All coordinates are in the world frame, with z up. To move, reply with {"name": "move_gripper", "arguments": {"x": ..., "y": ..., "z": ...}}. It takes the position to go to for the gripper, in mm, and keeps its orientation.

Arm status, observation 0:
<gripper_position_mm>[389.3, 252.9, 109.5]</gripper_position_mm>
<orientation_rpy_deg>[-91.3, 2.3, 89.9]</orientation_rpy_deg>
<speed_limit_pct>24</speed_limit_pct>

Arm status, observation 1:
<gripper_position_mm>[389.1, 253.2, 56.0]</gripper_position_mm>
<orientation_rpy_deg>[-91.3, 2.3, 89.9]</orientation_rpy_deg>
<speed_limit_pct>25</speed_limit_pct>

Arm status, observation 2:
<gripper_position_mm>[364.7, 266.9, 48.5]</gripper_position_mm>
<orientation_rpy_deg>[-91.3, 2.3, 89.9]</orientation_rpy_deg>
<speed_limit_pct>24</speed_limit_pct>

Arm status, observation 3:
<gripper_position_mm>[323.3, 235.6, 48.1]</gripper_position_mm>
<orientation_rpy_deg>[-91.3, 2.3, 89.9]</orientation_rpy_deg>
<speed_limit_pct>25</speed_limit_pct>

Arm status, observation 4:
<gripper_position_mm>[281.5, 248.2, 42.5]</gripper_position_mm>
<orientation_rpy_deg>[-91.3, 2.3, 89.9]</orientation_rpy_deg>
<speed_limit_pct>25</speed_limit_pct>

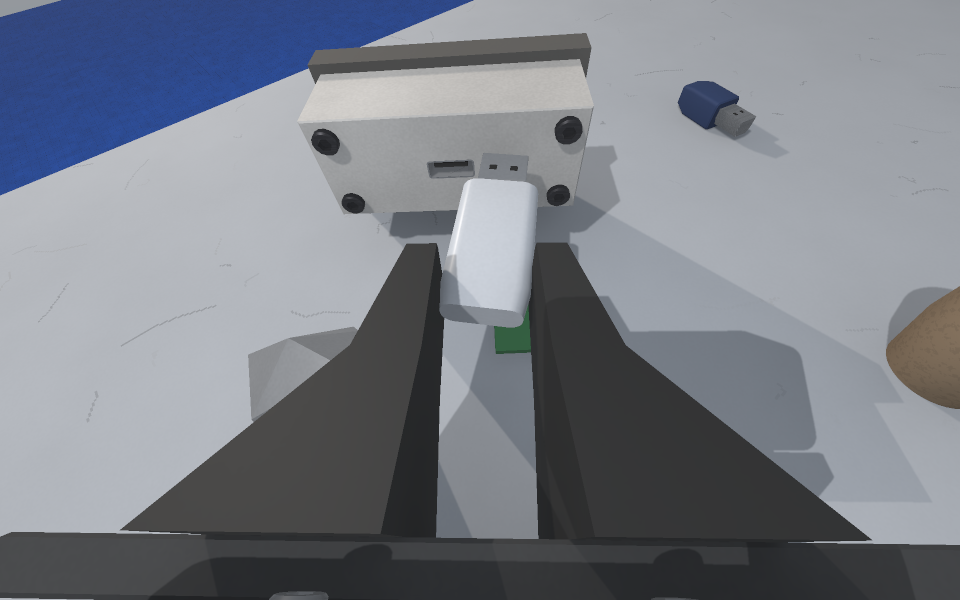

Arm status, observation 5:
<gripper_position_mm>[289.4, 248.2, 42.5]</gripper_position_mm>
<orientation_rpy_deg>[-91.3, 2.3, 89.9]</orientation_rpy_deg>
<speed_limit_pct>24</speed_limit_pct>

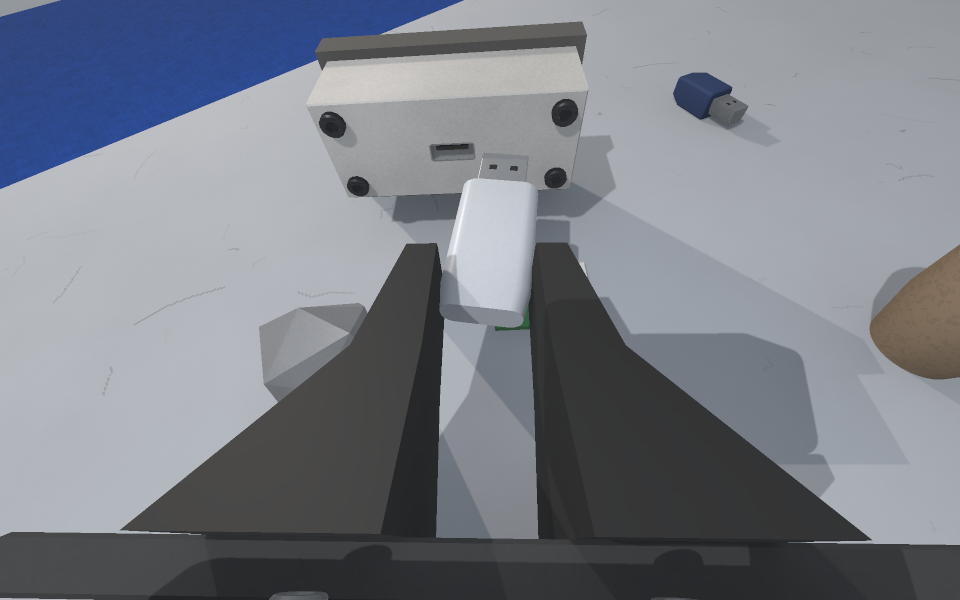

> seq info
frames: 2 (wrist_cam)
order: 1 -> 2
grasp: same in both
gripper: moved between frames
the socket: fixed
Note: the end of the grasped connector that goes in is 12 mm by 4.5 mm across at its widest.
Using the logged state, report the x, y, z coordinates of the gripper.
[289.4, 248.2, 42.5]
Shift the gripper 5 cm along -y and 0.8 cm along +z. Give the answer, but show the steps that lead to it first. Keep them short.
Now at [289.4, 248.2, 42.5]
Move by [0.0, -50.0, 8.0]
x: 289.4 + 0.0 = 289.4
y: 248.2 - 50.0 = 198.2
z: 42.5 + 8.0 = 50.5
Answer: {"name": "move_gripper", "arguments": {"x": 289.4, "y": 198.2, "z": 50.5}}
